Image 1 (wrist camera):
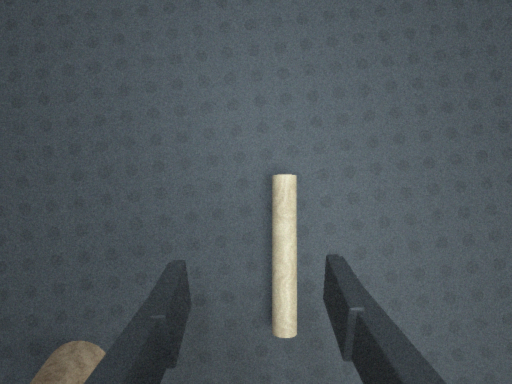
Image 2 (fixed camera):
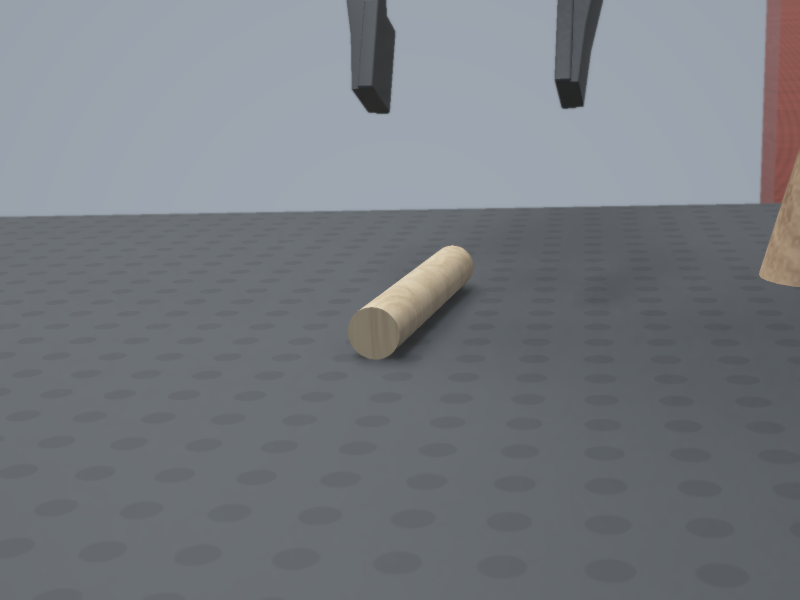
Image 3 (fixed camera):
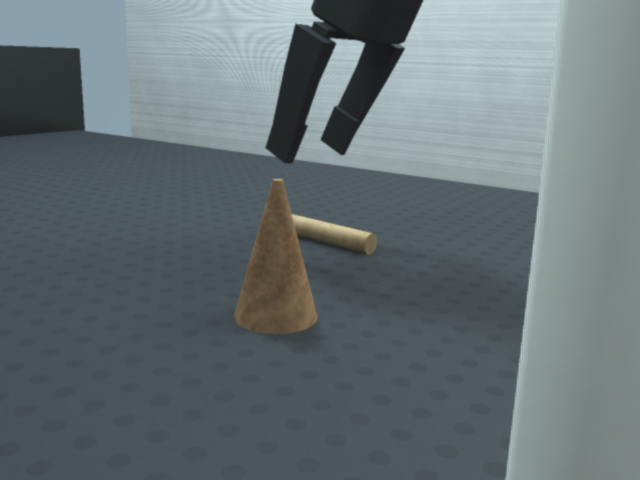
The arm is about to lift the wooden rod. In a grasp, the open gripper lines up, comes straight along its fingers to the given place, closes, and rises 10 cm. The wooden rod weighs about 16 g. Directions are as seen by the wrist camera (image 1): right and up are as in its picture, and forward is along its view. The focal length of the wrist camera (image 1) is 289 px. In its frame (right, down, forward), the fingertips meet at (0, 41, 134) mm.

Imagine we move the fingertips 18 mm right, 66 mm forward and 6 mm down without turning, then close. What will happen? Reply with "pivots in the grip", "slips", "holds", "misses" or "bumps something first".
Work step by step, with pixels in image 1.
Open fingertips: (236, 261) and (327, 257)
Their height above the table: 14 mm
Way in: clear.
The fingers overlap it by 9 mm from their tips.
Width at the pads: 17 mm
Once gripped, the pads press on it about 5° from head-on.
Weight: about 16 g
Center of mass: (284, 253)
The pads can hold that.
Answer: holds

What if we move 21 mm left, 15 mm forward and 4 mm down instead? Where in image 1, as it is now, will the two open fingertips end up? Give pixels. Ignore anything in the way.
(155, 282) and (277, 277)

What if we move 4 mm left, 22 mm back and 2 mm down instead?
(165, 305) and (327, 299)

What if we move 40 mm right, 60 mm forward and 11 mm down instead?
(268, 271) and (361, 268)

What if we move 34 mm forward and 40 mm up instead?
(202, 196) and (310, 192)

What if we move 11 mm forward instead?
(193, 275) and (318, 270)
